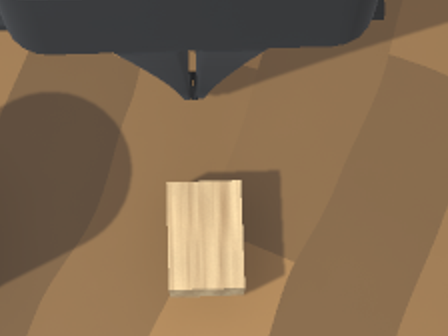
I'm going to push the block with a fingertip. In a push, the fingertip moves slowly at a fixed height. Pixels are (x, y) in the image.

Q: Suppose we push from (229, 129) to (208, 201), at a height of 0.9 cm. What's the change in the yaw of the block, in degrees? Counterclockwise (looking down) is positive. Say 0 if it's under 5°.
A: 0
